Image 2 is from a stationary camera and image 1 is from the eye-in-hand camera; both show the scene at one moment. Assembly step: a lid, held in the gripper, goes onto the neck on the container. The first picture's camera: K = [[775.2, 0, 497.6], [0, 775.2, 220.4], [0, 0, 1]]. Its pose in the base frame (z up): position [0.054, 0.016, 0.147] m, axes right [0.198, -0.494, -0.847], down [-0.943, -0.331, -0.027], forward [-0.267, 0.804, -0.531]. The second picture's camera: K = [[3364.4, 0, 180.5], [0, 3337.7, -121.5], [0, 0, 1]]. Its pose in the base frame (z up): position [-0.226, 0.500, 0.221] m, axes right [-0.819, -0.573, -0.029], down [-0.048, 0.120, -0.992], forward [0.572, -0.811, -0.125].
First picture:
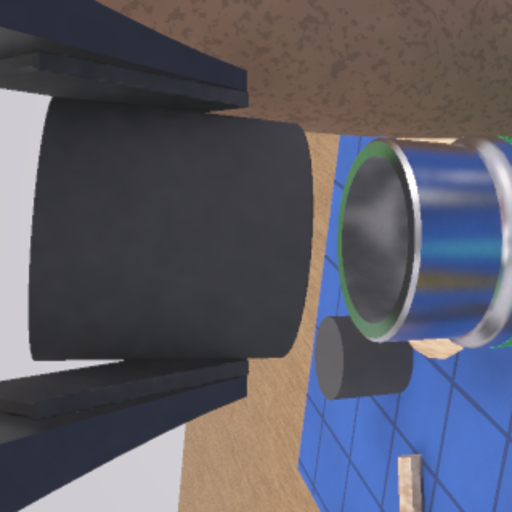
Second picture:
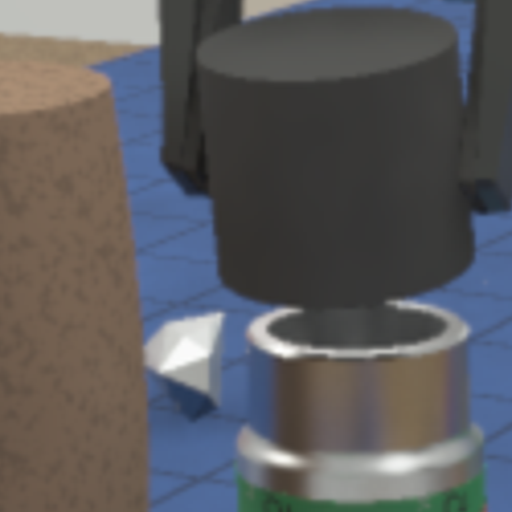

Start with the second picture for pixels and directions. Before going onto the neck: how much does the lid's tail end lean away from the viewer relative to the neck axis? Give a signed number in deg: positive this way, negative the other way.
-6

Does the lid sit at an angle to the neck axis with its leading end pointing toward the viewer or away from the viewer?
Away

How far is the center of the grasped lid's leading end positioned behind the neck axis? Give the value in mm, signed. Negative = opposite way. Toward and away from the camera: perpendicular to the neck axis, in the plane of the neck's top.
-6.9

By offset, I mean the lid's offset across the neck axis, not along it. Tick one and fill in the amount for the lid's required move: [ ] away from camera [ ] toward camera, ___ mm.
Away from camera, 6.9 mm

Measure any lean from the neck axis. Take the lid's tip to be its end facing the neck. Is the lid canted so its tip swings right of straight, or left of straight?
Right

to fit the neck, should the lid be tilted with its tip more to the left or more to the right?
left

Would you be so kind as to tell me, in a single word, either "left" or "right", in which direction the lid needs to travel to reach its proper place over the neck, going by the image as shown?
right

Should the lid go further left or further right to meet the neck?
right
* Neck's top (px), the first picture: [371, 239]
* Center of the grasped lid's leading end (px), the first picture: [287, 240]
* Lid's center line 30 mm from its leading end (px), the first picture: [59, 228]
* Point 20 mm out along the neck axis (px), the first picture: [234, 237]
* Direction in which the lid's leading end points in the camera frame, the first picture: [0.90, 0.06, 0.43]
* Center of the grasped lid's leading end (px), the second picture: [346, 264]
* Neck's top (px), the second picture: [357, 326]
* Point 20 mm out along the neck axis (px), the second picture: [353, 185]
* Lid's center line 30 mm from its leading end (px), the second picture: [327, 53]
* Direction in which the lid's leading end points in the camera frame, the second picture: [0.10, 0.97, 0.22]
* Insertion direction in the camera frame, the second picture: [0.03, 0.99, 0.13]
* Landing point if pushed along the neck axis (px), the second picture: [348, 340]
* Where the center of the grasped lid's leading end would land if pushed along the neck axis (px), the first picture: [354, 240]
